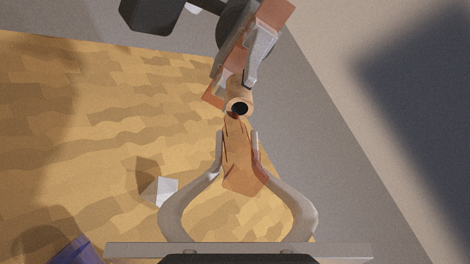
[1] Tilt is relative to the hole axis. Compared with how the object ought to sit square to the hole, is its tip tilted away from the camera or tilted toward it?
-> Away from the camera

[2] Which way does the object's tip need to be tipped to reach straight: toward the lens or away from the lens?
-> Toward the lens, by 7°.

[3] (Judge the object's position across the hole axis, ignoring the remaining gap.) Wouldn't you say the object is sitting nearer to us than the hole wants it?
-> No

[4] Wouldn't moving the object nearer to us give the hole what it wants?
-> Yes

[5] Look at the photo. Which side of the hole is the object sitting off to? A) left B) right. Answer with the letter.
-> A

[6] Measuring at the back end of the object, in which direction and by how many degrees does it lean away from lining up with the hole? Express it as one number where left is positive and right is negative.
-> -6°
